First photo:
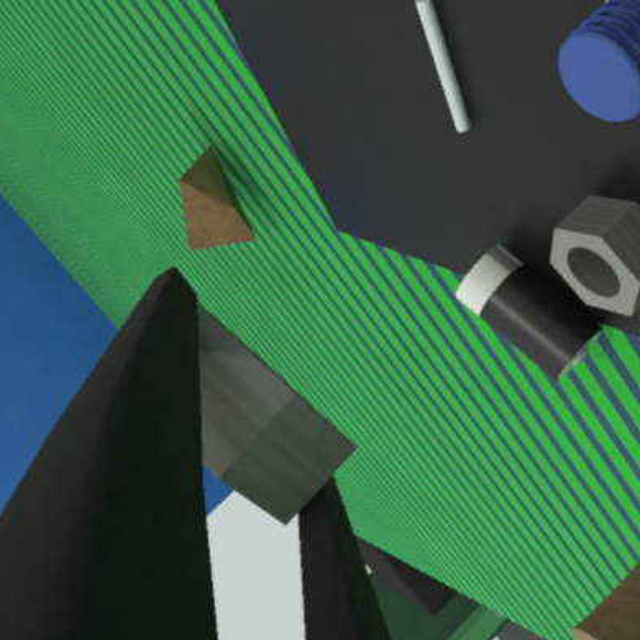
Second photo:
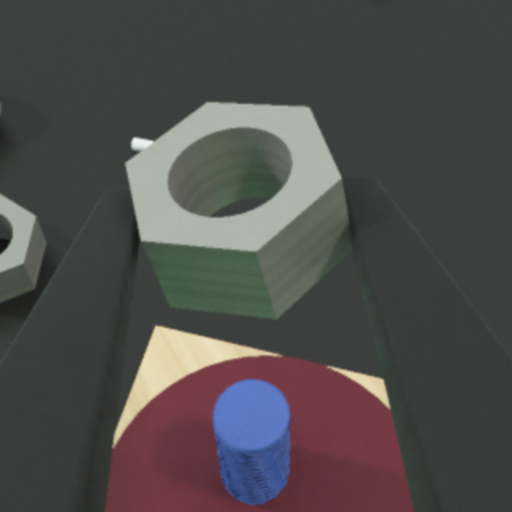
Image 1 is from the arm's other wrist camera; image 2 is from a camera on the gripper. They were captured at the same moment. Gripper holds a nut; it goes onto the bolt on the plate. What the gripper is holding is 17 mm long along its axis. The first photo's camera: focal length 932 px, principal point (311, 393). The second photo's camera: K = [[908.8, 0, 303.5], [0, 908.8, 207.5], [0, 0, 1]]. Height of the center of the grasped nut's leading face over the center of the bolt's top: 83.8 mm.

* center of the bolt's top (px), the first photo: (597, 79)
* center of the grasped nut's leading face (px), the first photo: (275, 372)
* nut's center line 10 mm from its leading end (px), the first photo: (234, 417)
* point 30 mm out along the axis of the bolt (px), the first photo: (491, 178)
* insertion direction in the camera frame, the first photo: [0.71, -0.67, 0.23]
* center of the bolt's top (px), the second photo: (251, 414)
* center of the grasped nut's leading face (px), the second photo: (250, 239)
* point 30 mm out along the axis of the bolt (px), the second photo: (248, 362)
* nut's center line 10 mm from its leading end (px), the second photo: (238, 200)
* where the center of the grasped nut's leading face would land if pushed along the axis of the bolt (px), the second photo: (258, 421)
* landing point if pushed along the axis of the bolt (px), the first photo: (601, 70)
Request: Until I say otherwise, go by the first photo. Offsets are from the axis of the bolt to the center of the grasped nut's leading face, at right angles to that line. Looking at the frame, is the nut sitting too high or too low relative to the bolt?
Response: Too high
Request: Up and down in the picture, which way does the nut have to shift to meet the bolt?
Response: Down
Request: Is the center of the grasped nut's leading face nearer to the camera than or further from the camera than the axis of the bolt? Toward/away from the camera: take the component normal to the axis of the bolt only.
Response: nearer
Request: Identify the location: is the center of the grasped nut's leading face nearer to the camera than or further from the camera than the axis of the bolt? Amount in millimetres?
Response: 2 mm nearer
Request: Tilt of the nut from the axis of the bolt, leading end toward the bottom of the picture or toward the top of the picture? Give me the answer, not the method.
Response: up
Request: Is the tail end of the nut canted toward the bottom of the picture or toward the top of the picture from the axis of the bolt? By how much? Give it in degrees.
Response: 4.8° down
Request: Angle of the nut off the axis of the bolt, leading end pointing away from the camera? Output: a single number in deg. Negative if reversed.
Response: -12.8
